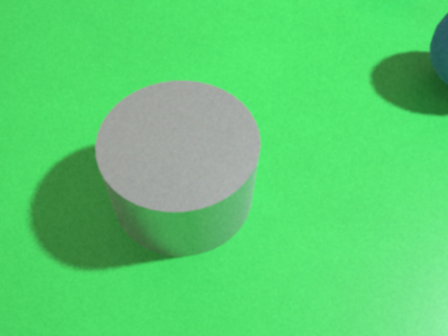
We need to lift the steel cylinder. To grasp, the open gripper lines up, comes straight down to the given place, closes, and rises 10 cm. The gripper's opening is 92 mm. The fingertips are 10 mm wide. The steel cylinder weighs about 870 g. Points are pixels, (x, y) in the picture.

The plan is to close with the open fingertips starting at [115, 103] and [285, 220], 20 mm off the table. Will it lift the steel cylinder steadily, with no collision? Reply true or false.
true
